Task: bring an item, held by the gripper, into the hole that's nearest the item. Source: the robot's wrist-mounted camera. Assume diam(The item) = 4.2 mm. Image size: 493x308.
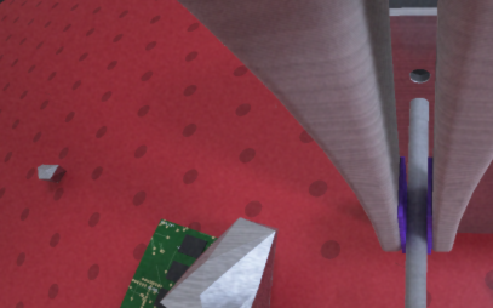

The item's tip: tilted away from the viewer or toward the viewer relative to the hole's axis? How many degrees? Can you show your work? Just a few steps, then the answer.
If it were straight, the item would be seen about 50° from end-on
It's seen about 55° from end-on
Its back end leans 55 - 50 = 5° away from the viewer, so its tip points toward the viewer
Final answer: 5 deg toward
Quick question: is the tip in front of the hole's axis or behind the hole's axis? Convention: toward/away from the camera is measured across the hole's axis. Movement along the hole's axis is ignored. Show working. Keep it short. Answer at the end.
Tip at (419, 103), hole at (419, 76)
Gap along the axis ≈ 10.4 mm
Pushed straight in, it lands at (420, 71)
Its miss has a component of 4.8 px toward the viewer
Scale that way ≈ 2.75 px/mm
Offset = 4.8 / 2.75 = 1.7 mm
Final answer: In front
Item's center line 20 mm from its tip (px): (417, 180)
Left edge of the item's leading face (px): (409, 103)
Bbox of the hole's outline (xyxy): [410, 69, 429, 82]
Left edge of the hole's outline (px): (409, 75)
